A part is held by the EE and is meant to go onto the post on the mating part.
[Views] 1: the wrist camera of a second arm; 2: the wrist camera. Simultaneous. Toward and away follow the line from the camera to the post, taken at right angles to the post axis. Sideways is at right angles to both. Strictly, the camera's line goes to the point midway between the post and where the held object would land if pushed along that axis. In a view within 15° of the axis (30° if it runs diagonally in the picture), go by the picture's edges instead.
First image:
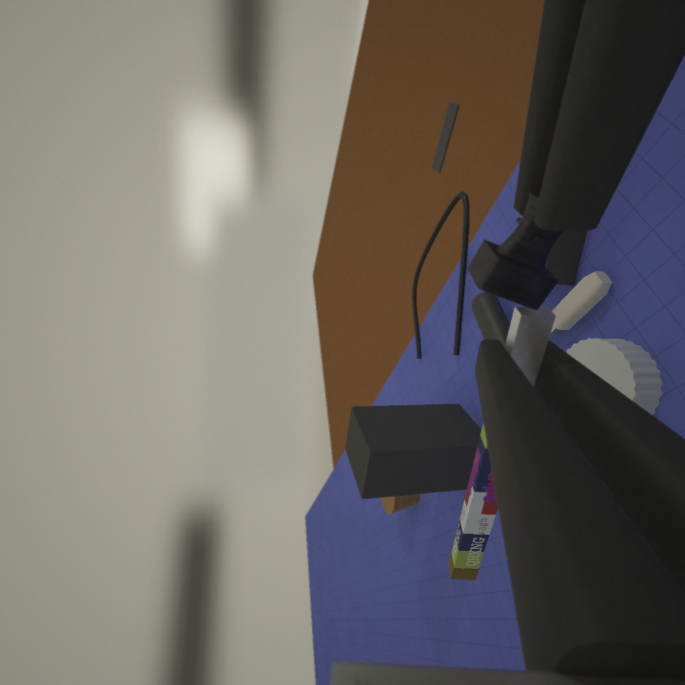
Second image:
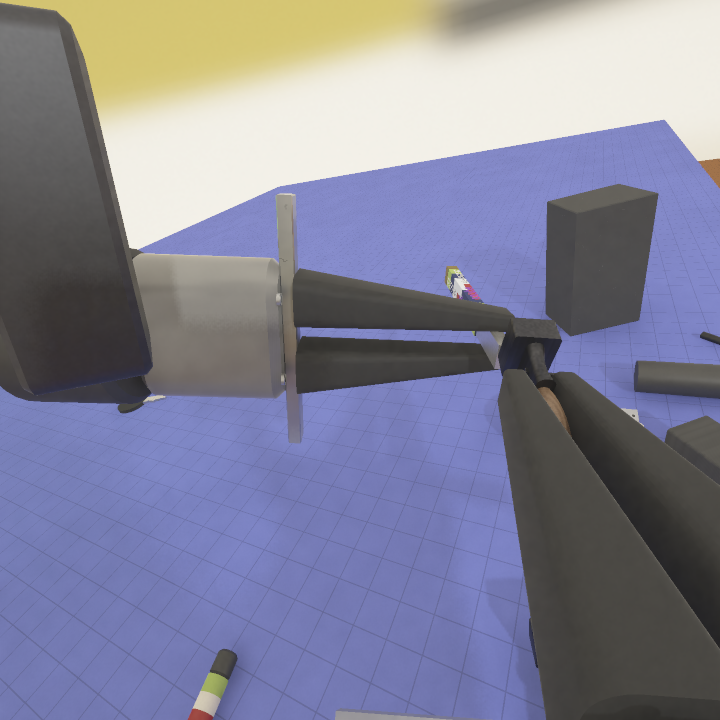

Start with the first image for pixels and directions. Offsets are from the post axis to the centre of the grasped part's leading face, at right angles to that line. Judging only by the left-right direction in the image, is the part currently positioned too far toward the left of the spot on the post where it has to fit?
Yes

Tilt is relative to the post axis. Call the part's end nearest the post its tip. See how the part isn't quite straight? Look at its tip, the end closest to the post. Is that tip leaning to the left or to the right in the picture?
Left

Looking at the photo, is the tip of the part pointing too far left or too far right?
It's pointing too far left.

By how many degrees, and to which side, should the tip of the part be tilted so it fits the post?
19° to the right
